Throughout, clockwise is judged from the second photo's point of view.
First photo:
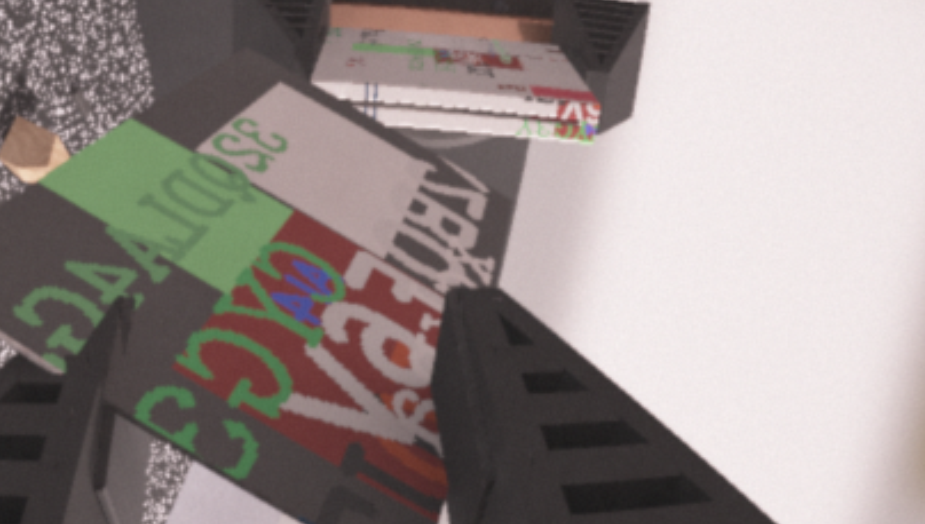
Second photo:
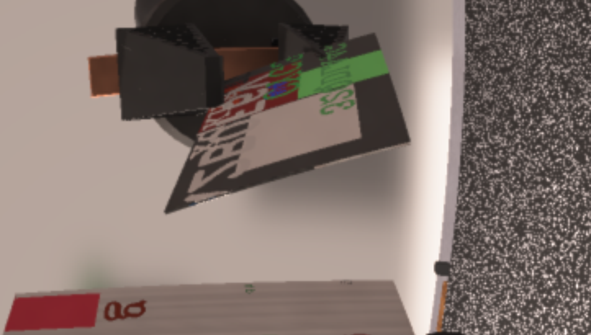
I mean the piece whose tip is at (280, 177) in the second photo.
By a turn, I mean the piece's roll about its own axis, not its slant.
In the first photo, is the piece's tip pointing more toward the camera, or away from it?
Away
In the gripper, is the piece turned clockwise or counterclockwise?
Counterclockwise
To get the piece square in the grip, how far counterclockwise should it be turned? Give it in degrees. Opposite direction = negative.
-26
